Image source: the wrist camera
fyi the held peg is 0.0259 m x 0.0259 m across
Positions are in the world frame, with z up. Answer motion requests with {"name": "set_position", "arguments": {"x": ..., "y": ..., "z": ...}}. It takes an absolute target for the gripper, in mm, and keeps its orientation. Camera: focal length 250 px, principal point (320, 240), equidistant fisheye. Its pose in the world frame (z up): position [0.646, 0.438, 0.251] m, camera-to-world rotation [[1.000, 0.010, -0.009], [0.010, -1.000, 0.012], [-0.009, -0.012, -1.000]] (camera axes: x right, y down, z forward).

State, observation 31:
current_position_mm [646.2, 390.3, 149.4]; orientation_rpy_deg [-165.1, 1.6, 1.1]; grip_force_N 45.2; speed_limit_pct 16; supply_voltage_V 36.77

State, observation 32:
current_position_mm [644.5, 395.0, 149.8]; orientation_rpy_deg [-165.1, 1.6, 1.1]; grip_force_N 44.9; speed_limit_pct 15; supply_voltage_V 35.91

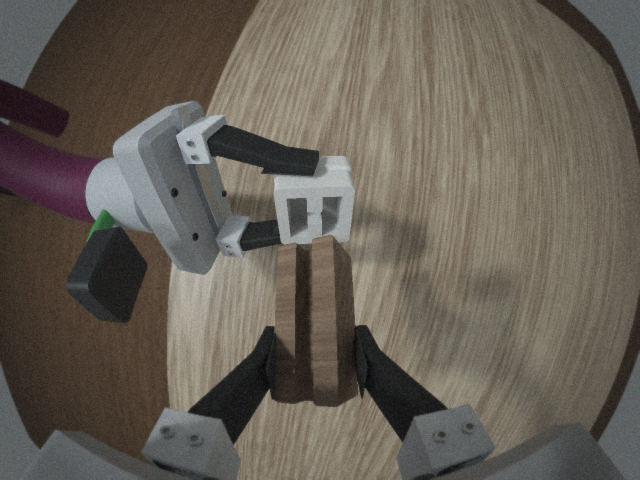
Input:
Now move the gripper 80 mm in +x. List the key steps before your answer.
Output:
Now at [644.5, 395.0, 149.8]
Move by [80.0, 0.0, 0.0]
x: 644.5 + 80.0 = 724.5
y: 395.0 + 0.0 = 395.0
z: 149.8 + 0.0 = 149.8
Answer: {"name": "set_position", "arguments": {"x": 724.5, "y": 395.0, "z": 149.8}}
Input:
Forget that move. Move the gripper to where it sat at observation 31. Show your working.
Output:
Now at [644.5, 395.0, 149.8]
Move by [1.7, -4.7, -0.4]
x: 644.5 + 1.7 = 646.2
y: 395.0 - 4.7 = 390.3
z: 149.8 - 0.4 = 149.4
Answer: {"name": "set_position", "arguments": {"x": 646.2, "y": 390.3, "z": 149.4}}
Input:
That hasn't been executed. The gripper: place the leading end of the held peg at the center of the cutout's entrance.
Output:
{"name": "set_position", "arguments": {"x": 643.4, "y": 411.0, "z": 143.3}}
